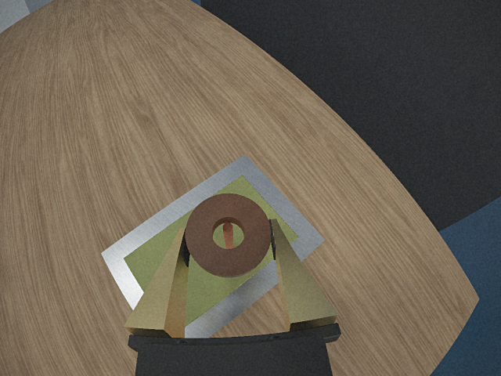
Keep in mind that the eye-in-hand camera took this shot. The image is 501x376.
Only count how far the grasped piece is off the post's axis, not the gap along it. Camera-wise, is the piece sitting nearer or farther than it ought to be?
nearer
